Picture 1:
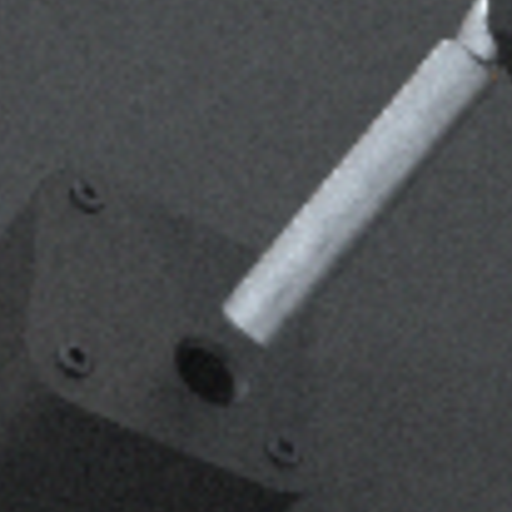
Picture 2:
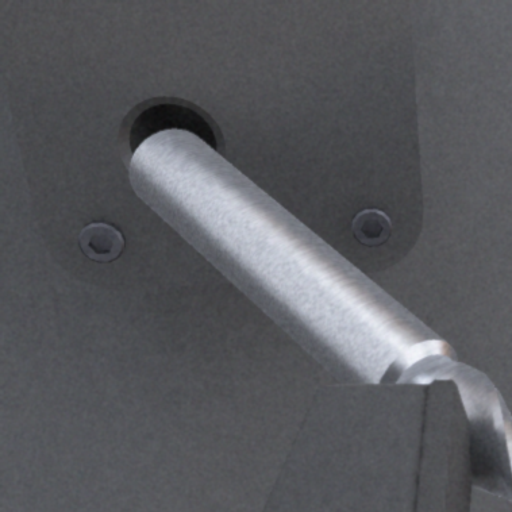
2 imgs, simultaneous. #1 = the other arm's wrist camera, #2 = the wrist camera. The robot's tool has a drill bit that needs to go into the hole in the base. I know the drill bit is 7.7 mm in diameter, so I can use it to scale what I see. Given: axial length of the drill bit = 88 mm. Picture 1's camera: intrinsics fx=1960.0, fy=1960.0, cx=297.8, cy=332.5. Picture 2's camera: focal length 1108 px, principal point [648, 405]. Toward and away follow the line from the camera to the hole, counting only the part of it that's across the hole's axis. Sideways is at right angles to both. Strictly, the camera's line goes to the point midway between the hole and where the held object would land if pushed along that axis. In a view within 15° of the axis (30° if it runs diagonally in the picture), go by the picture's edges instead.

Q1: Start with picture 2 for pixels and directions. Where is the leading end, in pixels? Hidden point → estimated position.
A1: [166, 164]
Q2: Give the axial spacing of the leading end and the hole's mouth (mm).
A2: 6.4 mm
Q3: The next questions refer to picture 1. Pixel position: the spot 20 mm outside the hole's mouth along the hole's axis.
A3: [313, 259]
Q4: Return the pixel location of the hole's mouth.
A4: [210, 371]
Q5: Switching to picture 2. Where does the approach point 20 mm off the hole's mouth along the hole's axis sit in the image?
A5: [147, 212]
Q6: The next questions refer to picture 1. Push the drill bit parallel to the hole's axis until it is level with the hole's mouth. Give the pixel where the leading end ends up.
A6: [210, 370]
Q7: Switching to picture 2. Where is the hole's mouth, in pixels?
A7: [172, 146]
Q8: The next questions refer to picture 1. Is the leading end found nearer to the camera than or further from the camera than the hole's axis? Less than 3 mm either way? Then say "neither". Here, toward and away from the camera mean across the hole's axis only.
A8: neither
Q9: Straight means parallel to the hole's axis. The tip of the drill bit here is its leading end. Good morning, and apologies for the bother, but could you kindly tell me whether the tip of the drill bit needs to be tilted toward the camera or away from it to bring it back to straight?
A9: Away
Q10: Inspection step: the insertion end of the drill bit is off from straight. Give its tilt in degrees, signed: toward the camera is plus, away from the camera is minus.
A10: 34°
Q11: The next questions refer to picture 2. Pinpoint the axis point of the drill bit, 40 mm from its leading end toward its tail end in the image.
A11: [427, 392]
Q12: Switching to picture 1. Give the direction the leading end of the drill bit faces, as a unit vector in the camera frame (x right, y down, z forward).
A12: [-0.64, 0.77, 0.02]
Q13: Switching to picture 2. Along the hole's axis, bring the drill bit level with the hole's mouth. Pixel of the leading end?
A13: [173, 146]
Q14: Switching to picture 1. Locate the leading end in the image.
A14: [242, 336]
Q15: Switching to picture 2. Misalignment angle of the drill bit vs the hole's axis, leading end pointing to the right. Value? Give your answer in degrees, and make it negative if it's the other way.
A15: -34
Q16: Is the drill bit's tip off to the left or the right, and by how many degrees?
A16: The left, 34°
